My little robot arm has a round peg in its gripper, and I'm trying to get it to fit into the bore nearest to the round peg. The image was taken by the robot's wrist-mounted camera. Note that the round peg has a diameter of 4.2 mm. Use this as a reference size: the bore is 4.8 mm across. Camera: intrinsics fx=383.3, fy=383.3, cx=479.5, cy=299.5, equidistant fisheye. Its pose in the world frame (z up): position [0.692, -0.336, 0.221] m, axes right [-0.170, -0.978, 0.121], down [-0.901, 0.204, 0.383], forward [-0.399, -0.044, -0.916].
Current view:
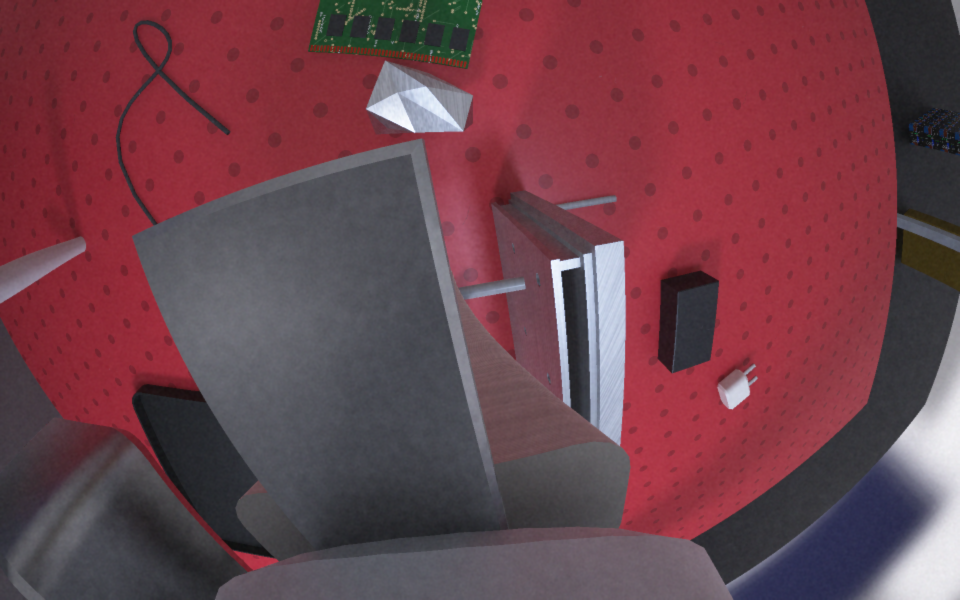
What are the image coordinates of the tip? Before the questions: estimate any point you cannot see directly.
(524, 282)
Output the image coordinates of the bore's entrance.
(538, 280)
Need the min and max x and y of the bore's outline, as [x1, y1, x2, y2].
[536, 273, 540, 286]
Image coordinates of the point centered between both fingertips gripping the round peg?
(437, 291)
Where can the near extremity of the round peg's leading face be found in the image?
(524, 282)
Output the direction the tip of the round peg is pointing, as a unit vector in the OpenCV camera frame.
[0.98, -0.17, -0.03]
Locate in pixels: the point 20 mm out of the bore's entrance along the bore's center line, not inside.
(481, 291)
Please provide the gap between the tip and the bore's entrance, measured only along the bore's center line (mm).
6.3
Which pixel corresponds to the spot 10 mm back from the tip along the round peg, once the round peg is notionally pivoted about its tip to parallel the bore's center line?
(493, 288)
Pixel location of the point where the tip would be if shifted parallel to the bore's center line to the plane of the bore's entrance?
(543, 278)
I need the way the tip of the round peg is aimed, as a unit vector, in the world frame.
[0.00, -1.00, 0.08]
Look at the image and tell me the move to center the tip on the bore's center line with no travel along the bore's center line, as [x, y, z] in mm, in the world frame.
[-3.3, 0.0, -7.6]
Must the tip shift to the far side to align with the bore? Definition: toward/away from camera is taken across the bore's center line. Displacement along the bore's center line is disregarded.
yes
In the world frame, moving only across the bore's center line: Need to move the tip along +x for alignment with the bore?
no
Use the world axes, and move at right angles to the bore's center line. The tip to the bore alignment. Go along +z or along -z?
-z
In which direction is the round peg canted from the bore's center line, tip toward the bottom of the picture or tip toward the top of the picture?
down
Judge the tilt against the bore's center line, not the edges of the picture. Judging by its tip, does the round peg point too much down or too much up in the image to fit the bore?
down
